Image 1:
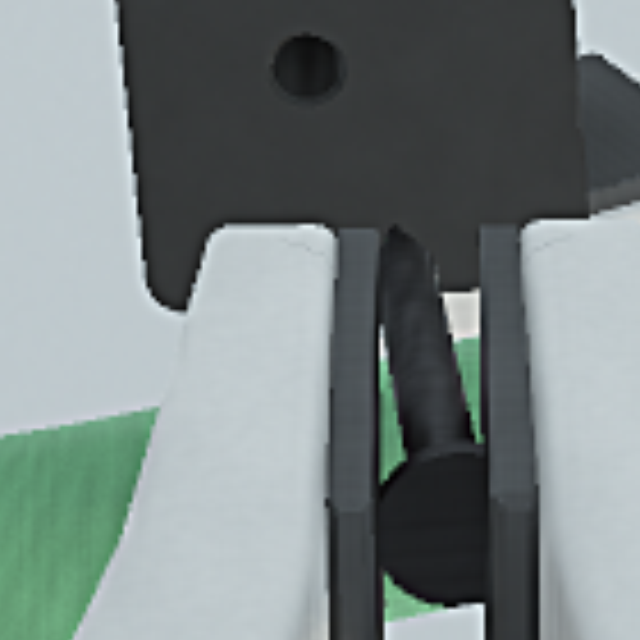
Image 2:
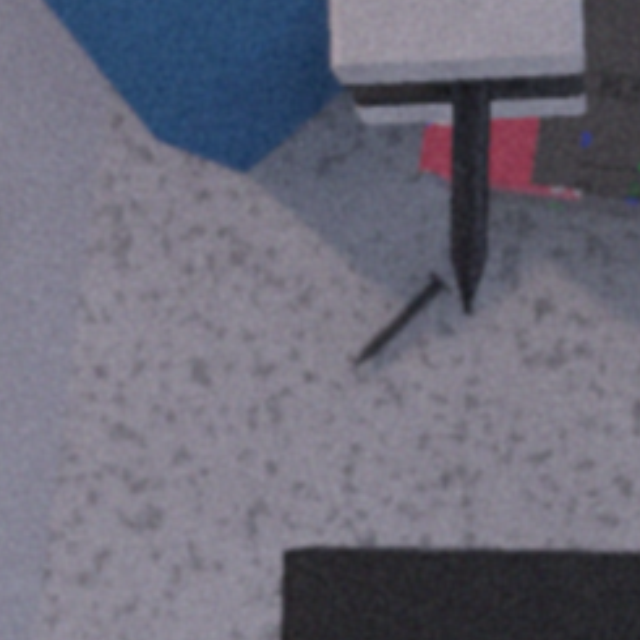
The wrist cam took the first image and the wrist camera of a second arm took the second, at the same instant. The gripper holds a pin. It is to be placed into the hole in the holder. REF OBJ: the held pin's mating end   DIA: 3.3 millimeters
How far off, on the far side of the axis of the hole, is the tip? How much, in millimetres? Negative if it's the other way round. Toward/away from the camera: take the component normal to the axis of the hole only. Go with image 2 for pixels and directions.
-5

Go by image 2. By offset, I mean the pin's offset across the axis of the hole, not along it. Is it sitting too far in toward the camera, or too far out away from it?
Too far in toward the camera

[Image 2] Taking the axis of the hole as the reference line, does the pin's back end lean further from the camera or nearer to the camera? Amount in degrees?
6° nearer

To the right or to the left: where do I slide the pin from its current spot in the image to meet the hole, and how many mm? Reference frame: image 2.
To the right, 1 mm

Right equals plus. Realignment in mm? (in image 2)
1 mm
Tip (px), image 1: [394, 229]
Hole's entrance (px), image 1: [306, 69]
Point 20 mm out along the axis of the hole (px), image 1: [293, 220]
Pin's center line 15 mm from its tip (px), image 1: [423, 365]
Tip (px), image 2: [467, 315]
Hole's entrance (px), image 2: [478, 549]
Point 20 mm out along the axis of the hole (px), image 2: [482, 315]
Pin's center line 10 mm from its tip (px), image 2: [469, 196]
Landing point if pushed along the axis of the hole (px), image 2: [463, 549]
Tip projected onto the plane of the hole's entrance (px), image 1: [396, 81]

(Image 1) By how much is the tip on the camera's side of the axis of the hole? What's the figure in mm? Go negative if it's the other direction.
-1
